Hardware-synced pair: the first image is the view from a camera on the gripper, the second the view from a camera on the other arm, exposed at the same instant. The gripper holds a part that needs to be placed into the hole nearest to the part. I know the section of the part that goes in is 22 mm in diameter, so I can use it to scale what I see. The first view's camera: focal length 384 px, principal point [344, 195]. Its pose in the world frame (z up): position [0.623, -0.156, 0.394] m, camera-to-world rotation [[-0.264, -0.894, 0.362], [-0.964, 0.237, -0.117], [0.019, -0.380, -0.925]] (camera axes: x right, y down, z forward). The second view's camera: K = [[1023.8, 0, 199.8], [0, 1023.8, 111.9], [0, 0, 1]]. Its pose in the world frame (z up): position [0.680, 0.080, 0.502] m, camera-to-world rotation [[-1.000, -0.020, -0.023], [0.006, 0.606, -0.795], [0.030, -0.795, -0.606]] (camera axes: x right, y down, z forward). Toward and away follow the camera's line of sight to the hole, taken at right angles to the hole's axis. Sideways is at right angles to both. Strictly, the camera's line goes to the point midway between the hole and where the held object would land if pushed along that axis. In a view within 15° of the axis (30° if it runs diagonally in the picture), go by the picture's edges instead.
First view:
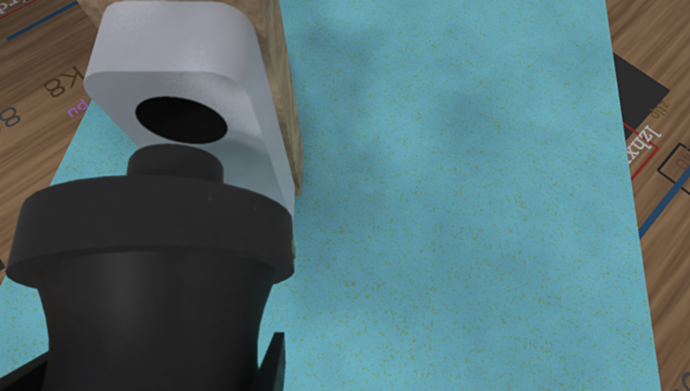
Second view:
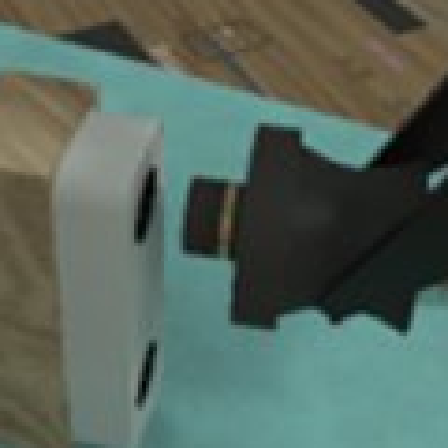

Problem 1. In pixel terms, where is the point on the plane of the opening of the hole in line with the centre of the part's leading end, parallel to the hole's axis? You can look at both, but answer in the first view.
[184, 123]
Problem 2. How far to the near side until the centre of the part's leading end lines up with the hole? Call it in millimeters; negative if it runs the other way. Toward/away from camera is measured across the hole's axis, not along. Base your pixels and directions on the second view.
1
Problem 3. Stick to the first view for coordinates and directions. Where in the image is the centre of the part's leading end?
[178, 164]
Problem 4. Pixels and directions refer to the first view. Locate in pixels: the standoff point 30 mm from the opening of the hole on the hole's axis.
[164, 232]
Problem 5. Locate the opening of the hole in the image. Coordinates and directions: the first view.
[183, 122]
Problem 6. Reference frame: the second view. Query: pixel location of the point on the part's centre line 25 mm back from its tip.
[277, 227]
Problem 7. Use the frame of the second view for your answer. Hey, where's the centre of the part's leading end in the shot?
[187, 214]
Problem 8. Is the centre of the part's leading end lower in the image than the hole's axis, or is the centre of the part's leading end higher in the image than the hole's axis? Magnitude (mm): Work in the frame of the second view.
0 mm
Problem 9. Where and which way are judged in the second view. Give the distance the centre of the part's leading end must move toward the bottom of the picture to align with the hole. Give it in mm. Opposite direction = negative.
0
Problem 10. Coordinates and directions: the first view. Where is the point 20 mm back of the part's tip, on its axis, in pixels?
[172, 241]
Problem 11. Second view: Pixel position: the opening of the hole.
[146, 205]
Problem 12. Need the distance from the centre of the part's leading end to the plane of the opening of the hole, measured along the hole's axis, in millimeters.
12 mm
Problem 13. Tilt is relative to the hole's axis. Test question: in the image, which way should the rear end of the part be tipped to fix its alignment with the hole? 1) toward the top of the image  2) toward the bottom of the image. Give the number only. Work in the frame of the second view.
2
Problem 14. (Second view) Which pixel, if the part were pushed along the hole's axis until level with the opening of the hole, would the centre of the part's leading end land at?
[146, 206]
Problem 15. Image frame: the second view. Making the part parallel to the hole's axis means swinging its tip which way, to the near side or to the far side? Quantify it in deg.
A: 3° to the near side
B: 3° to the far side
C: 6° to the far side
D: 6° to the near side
B
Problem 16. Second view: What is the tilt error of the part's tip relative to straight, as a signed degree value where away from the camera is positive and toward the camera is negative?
-3°
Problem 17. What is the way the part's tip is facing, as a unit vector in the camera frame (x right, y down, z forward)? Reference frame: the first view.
[-0.09, -0.92, 0.37]
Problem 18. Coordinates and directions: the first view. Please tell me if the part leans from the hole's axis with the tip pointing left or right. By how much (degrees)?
left, 4°
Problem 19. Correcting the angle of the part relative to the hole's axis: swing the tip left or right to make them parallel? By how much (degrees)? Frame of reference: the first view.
right, 4°
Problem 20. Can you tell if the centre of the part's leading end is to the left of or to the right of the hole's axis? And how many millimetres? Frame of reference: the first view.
0 mm
